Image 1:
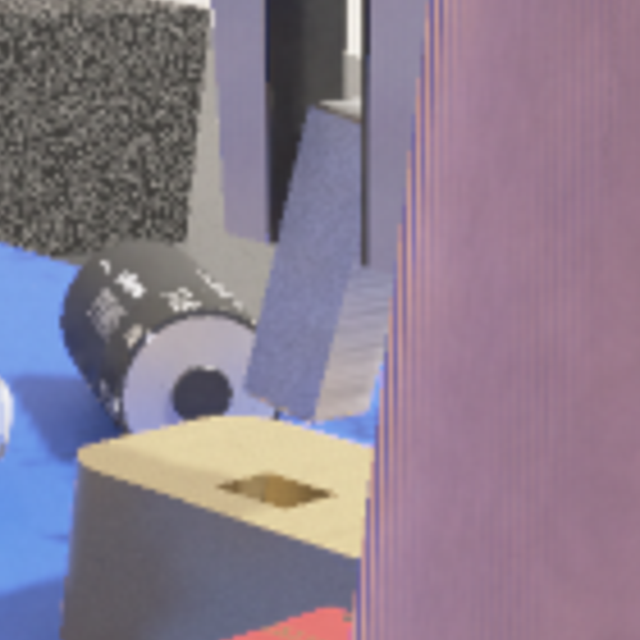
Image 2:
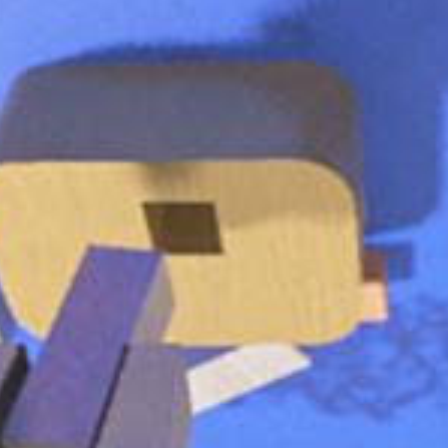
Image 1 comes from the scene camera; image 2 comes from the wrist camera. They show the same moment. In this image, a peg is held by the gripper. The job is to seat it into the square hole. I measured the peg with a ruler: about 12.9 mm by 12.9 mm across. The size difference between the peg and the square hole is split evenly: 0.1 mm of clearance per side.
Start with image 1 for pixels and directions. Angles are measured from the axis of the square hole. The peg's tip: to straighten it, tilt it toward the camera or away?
Toward, by 4°.
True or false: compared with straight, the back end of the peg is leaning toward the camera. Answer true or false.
true
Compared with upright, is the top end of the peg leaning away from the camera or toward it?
toward
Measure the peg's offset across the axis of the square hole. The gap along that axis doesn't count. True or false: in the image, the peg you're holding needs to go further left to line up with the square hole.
True
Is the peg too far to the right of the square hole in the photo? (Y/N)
Y
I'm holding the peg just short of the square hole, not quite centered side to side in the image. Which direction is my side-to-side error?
Rightward.
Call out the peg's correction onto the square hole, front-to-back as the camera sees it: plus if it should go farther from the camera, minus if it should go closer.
+6.6 mm
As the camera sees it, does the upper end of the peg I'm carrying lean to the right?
Yes
